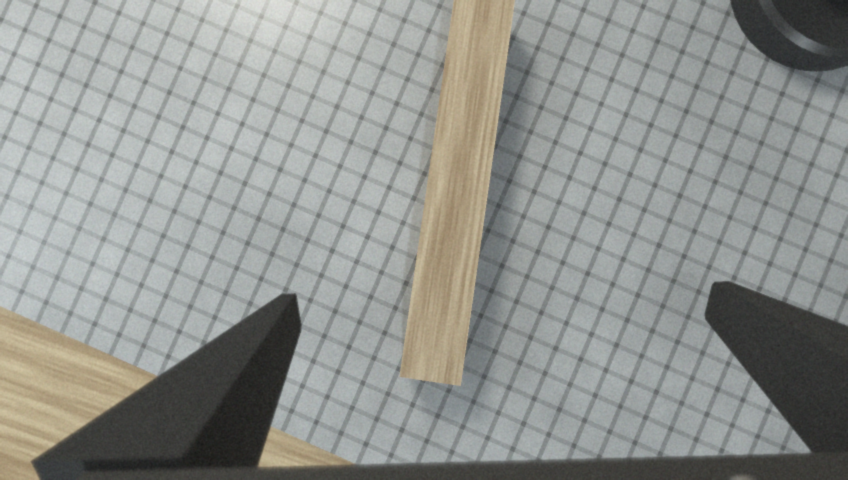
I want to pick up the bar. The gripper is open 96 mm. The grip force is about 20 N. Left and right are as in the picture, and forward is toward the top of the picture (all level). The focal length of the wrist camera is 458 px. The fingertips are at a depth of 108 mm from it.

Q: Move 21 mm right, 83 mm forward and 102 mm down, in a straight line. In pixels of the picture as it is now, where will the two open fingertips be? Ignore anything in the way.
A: (408, 101) and (616, 95)

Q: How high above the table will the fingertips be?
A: 30 mm

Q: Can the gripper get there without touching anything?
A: Yes.

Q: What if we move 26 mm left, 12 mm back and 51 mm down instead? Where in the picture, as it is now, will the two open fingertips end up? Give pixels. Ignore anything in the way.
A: (265, 325) and (542, 318)

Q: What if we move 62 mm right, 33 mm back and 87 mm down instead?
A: (502, 361) and (731, 355)
